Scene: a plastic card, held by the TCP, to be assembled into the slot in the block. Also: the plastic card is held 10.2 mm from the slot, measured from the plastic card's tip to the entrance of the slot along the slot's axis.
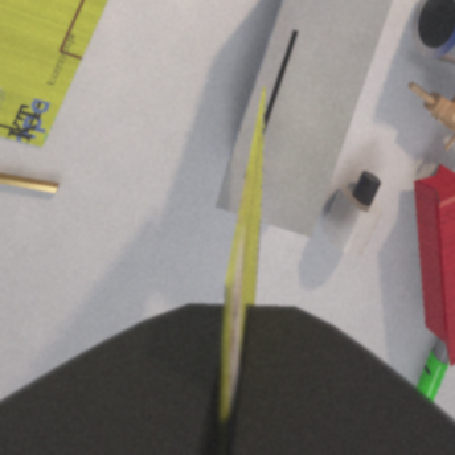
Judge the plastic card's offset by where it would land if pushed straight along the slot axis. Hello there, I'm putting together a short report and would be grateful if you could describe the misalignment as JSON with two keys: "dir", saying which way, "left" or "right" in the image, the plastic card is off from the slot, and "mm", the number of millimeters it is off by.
{"dir": "left", "mm": 1.0}
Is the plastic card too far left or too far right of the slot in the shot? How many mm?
Left, 1.0 mm
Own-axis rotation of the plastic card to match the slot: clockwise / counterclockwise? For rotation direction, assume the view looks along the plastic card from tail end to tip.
clockwise
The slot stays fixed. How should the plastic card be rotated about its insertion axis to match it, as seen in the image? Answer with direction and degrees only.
clockwise 16 degrees
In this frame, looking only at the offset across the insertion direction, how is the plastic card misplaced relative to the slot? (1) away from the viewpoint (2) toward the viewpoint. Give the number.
1
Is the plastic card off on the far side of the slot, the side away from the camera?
Yes
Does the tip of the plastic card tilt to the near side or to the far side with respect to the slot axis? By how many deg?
2° to the far side
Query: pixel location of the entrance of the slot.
[270, 105]
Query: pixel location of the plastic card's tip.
[261, 169]
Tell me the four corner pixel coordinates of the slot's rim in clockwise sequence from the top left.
[292, 30], [298, 32], [249, 179], [243, 177]
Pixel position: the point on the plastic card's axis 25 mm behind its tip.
[256, 213]
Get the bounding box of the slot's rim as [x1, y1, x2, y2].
[243, 30, 298, 179]
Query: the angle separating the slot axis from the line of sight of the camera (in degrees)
19
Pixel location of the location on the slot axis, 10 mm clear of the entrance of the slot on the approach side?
[269, 115]
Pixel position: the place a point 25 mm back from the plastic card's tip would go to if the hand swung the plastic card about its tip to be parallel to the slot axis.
[255, 217]
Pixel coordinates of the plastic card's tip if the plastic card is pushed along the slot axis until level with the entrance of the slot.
[262, 155]
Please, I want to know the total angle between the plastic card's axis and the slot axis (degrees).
2
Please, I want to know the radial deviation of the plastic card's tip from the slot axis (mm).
17.9
